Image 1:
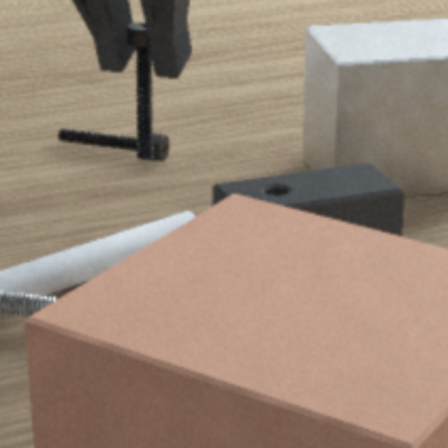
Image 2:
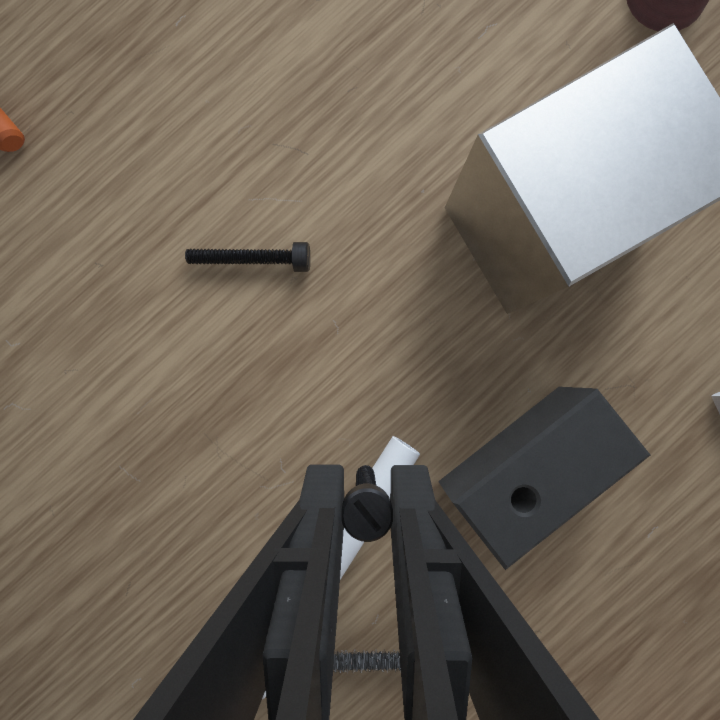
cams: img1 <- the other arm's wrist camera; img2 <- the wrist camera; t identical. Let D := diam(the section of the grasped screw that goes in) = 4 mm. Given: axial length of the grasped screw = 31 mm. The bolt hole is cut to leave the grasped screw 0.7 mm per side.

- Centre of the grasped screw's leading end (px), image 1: (144, 157)
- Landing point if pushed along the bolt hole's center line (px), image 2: (365, 473)
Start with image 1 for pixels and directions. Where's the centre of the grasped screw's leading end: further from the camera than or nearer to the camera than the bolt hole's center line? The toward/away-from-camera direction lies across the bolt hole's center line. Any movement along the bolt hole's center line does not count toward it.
Further
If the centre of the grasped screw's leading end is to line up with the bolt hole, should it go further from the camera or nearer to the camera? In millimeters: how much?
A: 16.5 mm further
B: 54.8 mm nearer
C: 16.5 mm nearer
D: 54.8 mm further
C
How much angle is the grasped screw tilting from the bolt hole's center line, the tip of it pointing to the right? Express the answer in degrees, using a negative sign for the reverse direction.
-1.1
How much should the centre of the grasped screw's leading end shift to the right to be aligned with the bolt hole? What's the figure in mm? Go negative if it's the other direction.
30.1
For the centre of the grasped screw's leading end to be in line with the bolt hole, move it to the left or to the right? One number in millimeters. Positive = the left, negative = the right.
-30.1
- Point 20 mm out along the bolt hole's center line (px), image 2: (565, 532)
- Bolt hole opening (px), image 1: (276, 189)
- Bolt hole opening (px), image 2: (524, 500)
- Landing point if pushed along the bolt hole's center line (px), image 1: (145, 162)
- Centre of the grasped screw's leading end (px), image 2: (365, 474)
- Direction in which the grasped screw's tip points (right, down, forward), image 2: [0.00, 0.06, 1.00]
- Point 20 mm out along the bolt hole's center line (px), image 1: (278, 105)
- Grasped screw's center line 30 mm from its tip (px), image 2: (367, 513)
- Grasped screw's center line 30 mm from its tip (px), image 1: (143, 31)
